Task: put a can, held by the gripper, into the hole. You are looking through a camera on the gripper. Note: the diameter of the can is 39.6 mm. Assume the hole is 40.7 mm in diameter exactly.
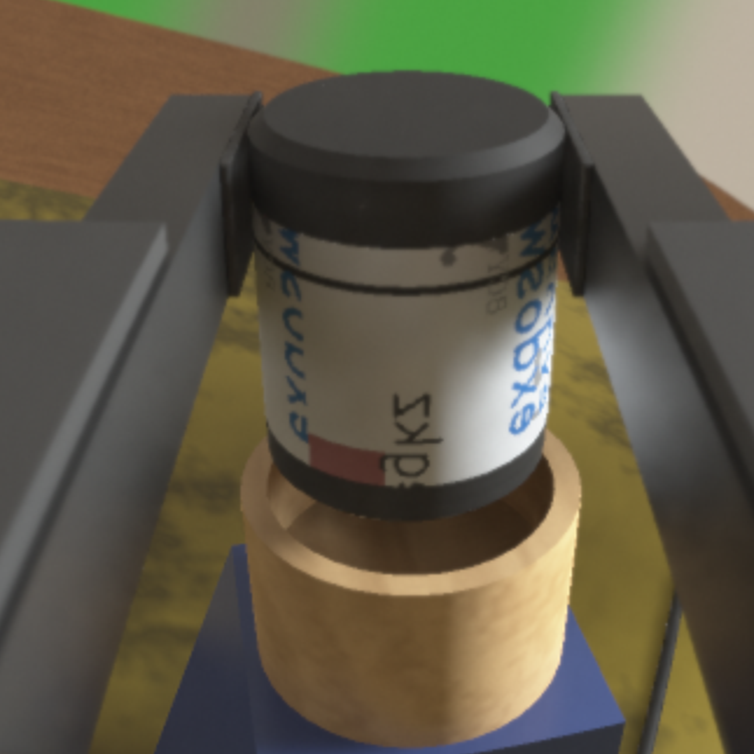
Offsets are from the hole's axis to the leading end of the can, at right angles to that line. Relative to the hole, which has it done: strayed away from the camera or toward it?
away

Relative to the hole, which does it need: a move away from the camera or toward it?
toward

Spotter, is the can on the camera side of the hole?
No

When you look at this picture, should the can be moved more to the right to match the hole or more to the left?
right

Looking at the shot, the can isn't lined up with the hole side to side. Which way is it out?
Left

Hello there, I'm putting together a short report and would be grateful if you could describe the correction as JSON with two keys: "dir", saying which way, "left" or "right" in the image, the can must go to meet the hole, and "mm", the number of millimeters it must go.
{"dir": "right", "mm": 1}
